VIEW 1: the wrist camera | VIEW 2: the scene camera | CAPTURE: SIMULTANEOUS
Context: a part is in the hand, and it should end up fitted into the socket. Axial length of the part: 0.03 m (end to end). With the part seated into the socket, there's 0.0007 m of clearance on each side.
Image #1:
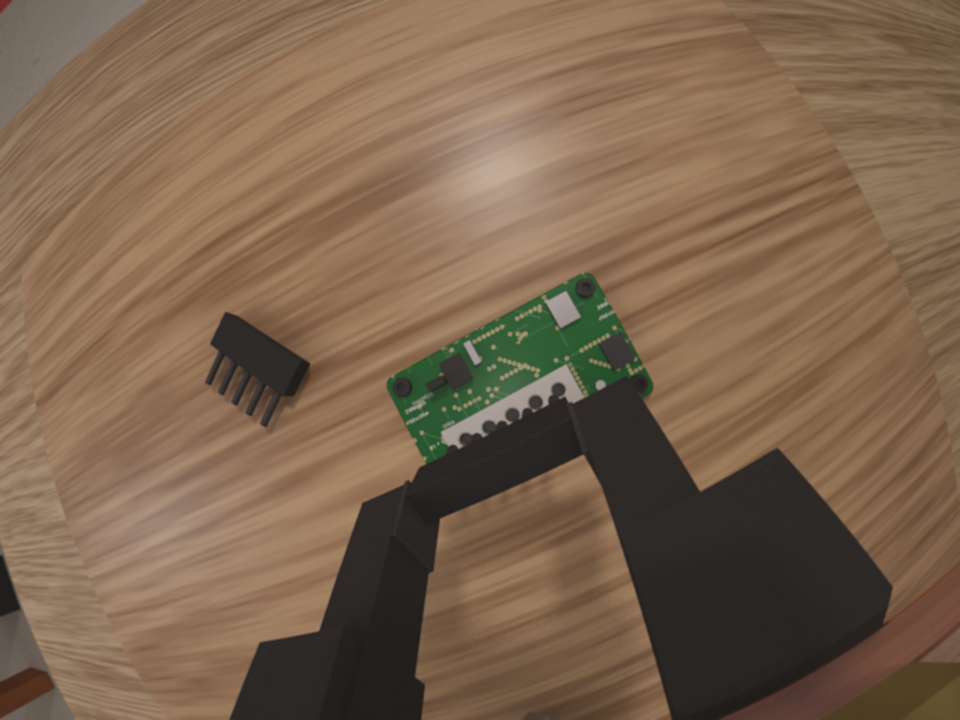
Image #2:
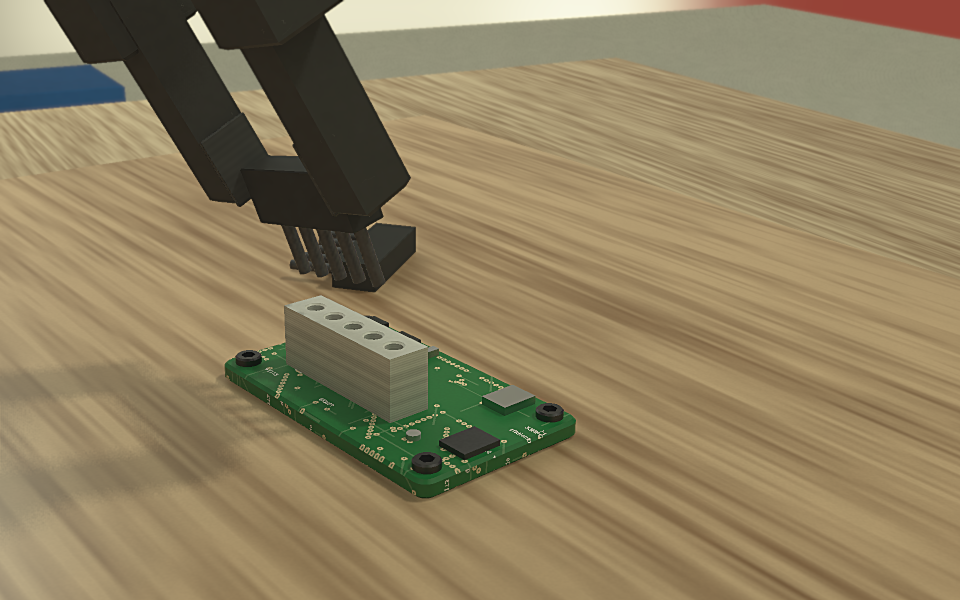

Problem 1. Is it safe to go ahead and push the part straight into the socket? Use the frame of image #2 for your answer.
No. Tilt the part's back end 18° right, pivoting on its leading end. Shift the part 2.7 mm right and 2.7 mm towards the camera. Then push it straight in.
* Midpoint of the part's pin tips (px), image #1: [502, 425]
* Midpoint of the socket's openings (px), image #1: [512, 415]
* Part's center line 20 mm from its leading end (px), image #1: [496, 456]
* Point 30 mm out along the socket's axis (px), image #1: [514, 420]
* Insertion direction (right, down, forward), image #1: [0.06, 0.08, 0.99]
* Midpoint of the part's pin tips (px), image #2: [340, 277]
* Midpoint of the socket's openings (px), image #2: [353, 325]
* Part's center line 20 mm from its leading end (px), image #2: [313, 202]
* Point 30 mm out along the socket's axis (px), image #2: [351, 208]
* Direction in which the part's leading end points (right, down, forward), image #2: [0.29, 0.88, 0.37]
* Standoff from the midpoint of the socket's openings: 11.5 mm
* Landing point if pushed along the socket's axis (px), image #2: [341, 321]
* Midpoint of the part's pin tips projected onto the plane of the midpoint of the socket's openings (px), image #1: [502, 423]
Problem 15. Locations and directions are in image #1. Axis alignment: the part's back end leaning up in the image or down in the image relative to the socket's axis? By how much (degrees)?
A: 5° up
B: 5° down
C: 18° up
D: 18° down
D
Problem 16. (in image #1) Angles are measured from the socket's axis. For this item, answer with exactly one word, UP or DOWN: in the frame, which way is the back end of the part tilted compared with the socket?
DOWN
